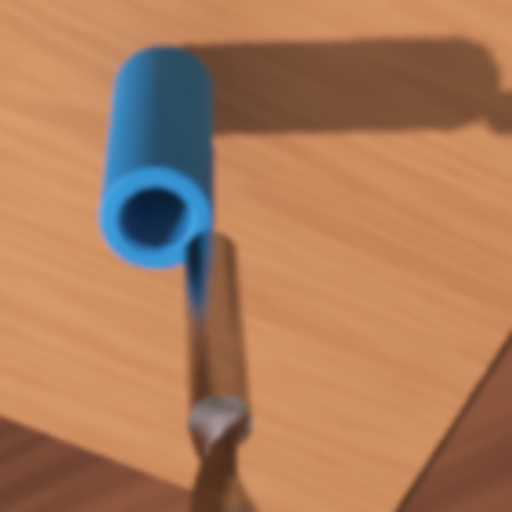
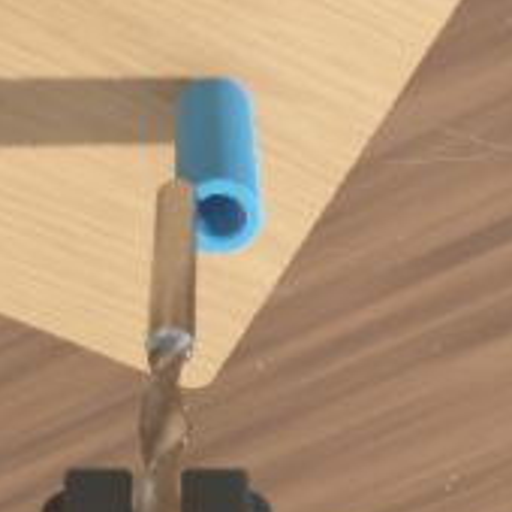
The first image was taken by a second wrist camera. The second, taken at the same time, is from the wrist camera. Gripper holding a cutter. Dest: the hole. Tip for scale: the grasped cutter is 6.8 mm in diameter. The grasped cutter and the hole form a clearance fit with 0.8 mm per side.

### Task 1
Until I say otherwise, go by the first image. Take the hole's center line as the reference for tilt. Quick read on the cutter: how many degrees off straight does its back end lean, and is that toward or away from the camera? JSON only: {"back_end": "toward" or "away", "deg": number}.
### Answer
{"back_end": "toward", "deg": 2.2}
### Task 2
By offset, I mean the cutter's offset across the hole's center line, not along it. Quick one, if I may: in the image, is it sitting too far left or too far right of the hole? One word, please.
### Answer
right
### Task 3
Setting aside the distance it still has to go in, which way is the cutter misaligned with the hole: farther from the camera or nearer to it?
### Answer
Farther
